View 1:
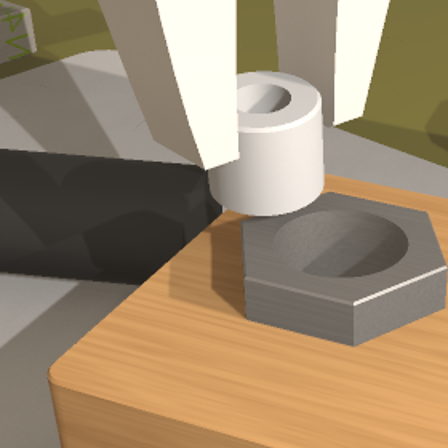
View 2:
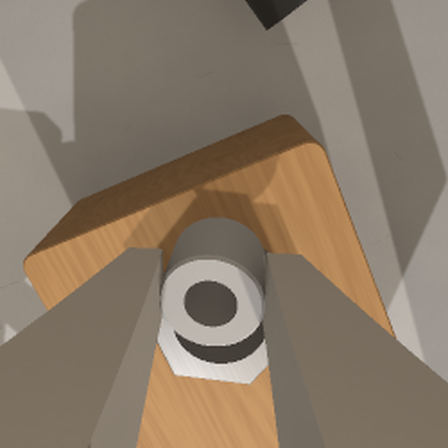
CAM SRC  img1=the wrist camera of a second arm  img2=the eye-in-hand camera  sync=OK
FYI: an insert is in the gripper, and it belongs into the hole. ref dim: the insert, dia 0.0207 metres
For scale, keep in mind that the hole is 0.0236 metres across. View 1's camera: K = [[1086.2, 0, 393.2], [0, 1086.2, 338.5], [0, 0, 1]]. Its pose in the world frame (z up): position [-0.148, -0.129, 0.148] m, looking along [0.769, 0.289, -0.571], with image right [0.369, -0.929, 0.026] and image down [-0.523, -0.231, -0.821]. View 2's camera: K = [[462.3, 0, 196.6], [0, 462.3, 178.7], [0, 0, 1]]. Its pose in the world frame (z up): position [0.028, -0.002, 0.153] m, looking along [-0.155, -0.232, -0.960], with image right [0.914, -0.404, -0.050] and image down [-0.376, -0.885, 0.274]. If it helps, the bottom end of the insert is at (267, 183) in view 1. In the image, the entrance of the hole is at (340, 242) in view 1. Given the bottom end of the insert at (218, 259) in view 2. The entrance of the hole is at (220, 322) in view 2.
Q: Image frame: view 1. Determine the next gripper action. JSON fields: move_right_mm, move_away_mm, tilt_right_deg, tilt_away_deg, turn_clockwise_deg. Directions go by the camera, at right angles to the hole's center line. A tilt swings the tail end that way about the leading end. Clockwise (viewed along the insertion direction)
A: {"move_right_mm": 12.8, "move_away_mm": -14.4, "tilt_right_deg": 1, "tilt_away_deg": 7, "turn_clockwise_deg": 0}
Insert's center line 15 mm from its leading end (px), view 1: (261, 109)
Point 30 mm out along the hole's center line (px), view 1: (340, 76)
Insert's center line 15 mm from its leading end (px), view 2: (211, 297)
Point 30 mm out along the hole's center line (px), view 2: (219, 416)
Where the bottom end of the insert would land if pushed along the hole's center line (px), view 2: (219, 250)
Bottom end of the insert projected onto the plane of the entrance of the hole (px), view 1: (268, 204)
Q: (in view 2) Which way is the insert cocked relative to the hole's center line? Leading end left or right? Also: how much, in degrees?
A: Right, 5°
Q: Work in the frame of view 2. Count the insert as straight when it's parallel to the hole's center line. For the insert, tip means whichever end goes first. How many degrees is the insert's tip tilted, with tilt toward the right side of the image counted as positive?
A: 5°
